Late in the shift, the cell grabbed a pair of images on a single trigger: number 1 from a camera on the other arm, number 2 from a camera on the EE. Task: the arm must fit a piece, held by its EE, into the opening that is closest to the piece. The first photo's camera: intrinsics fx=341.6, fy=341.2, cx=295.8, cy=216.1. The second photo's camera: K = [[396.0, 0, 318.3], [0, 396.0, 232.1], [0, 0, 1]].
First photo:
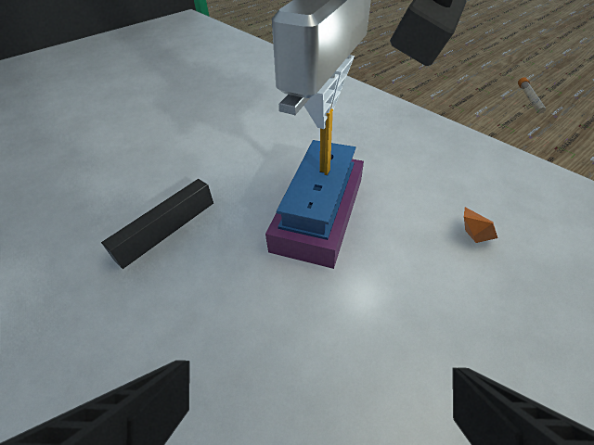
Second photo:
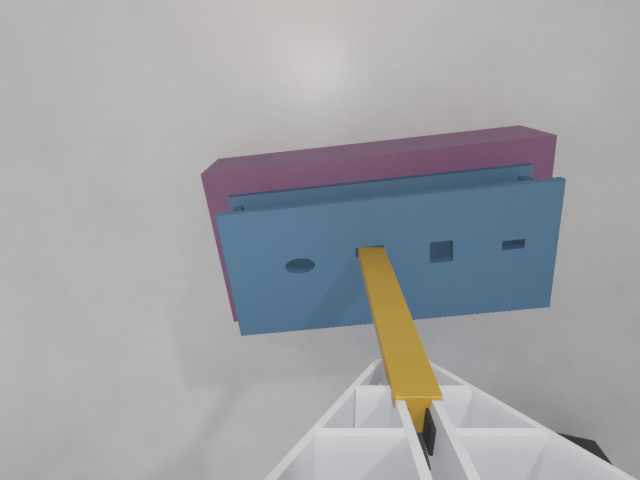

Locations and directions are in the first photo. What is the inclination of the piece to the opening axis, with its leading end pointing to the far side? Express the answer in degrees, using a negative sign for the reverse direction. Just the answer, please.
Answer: 0

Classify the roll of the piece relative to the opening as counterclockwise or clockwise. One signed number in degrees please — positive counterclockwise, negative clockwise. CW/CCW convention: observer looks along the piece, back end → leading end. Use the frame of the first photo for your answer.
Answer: -6

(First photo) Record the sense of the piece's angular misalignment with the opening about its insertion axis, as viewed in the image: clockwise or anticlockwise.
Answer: clockwise

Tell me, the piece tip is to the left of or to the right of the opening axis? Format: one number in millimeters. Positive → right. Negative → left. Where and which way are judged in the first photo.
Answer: 0

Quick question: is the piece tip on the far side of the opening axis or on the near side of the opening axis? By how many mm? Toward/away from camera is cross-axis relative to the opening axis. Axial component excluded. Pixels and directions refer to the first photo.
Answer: 0 mm
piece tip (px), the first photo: (324, 171)
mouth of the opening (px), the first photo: (324, 171)
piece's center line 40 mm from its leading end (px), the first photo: (325, 135)
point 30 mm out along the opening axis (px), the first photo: (325, 145)
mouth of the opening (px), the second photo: (370, 258)
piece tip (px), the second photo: (370, 259)
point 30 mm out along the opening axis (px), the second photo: (384, 310)
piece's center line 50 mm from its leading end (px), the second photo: (401, 363)
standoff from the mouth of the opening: 0 mm
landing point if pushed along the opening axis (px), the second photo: (370, 258)
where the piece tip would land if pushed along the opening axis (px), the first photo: (324, 171)
